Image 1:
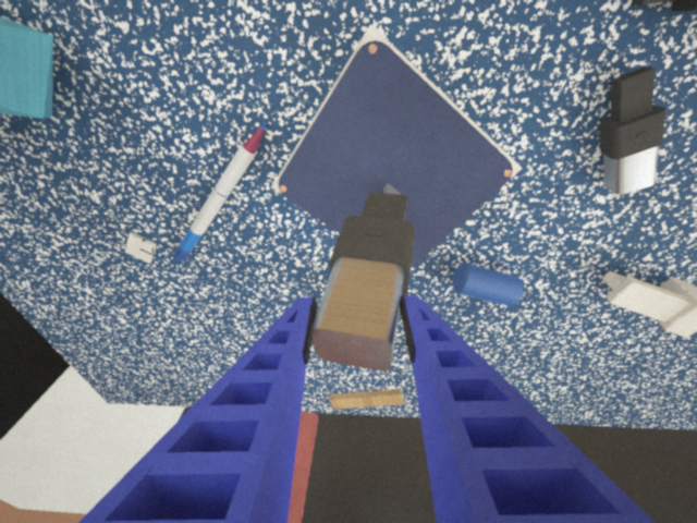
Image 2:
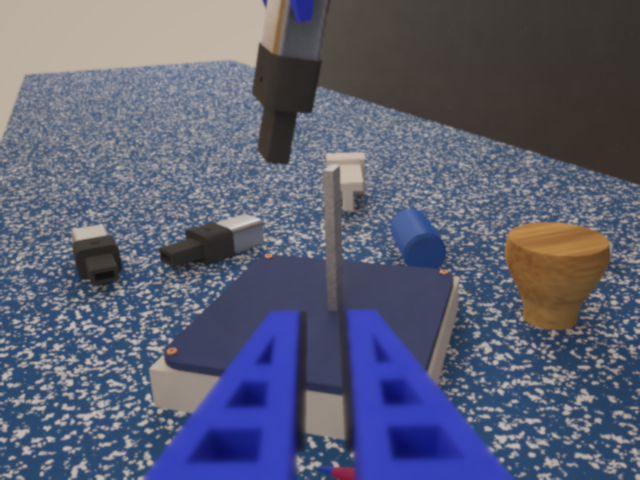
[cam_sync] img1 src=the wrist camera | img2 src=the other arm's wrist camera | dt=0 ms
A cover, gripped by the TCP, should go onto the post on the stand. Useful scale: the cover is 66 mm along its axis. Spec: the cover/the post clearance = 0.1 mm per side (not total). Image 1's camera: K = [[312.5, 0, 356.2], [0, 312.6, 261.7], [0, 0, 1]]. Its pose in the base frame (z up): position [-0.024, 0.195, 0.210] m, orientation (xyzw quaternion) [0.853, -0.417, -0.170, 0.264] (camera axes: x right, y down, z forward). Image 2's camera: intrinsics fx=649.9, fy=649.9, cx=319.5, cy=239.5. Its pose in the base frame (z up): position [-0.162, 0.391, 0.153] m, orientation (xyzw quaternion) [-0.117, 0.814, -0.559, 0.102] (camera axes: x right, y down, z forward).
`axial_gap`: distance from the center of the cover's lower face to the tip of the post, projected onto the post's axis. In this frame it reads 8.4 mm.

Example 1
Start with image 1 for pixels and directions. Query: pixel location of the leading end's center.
(387, 202)
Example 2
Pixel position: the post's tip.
(394, 246)
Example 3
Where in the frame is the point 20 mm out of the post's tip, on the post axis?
(396, 272)
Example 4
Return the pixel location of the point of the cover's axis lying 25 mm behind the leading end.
(377, 245)
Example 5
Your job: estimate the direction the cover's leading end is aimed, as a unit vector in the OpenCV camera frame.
[0.21, -0.72, 0.66]
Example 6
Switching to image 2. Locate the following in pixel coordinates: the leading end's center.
(272, 157)
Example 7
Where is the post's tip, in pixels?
(331, 167)
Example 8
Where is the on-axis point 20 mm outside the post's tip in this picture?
(330, 119)
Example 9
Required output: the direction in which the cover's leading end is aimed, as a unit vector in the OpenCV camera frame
[-0.19, 0.89, 0.42]
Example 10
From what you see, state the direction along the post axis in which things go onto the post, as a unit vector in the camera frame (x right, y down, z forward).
[0.04, 0.93, 0.35]
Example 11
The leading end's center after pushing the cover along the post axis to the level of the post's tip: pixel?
(273, 177)
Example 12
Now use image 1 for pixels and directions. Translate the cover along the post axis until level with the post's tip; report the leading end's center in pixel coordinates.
(387, 193)
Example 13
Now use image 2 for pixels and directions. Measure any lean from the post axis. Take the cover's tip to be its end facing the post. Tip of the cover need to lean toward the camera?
Yes
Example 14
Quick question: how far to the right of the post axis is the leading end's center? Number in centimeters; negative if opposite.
-2.4
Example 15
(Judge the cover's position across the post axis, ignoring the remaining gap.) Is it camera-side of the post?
Yes.
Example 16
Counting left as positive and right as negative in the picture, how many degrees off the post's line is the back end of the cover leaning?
-13°
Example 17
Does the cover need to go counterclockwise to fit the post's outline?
No
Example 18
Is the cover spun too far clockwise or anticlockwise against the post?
anticlockwise
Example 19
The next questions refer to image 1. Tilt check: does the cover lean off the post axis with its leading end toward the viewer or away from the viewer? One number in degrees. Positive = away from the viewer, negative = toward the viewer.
-10
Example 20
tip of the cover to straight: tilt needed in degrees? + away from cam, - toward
+10°
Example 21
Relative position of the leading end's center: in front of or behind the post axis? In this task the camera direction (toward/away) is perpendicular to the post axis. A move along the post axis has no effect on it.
in front
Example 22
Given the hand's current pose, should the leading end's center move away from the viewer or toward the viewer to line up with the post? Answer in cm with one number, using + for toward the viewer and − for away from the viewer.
-2.7
